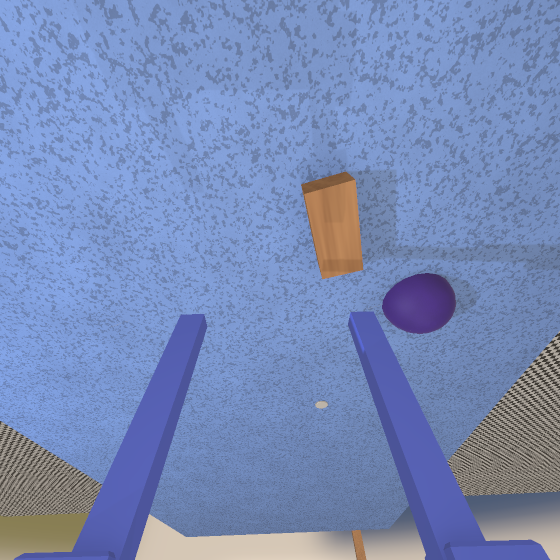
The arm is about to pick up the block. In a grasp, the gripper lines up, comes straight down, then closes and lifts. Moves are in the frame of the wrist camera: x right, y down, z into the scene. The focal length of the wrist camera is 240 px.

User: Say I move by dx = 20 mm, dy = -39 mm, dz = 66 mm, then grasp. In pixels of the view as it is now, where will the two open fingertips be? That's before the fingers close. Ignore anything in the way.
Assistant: (252, 261) and (349, 260)

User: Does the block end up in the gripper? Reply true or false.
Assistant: false
